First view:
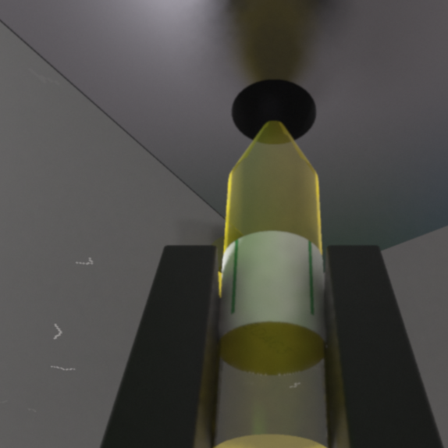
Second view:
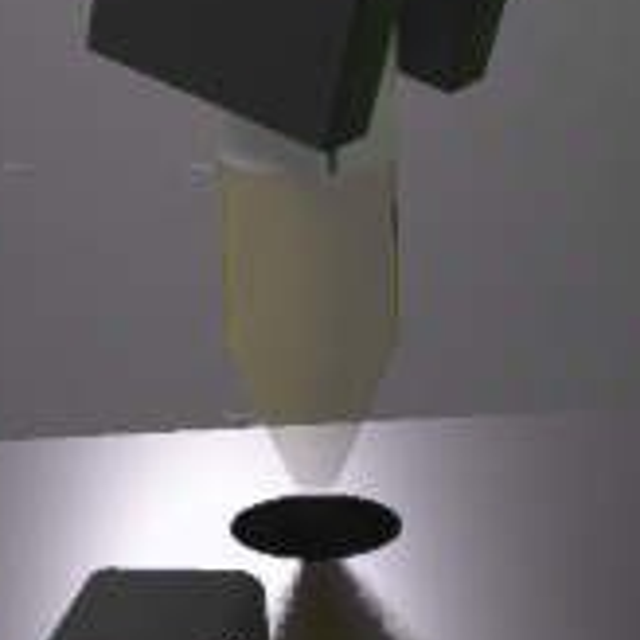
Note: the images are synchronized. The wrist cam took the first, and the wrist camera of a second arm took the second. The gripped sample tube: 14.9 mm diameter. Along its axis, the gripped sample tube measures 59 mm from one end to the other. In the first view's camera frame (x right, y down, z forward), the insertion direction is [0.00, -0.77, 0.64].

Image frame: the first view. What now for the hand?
It's lined up and straight, so push it straight in.
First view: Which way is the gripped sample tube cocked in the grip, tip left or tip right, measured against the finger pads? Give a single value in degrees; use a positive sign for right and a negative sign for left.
0
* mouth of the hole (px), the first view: (273, 113)
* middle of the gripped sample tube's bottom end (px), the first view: (273, 128)
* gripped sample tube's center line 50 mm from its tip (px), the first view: (271, 388)
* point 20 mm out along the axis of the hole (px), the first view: (273, 194)
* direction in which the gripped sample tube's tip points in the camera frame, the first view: [0.01, -0.77, 0.64]
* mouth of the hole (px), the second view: (315, 525)
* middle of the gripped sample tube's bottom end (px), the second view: (315, 482)
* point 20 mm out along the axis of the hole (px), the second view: (311, 311)
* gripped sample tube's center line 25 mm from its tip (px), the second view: (308, 206)
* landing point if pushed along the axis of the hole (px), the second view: (316, 525)
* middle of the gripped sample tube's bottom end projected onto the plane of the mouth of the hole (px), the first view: (273, 113)
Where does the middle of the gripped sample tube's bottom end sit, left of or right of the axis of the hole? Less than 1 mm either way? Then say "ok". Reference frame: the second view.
ok
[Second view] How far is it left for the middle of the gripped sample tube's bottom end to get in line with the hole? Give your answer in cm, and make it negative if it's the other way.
0.0
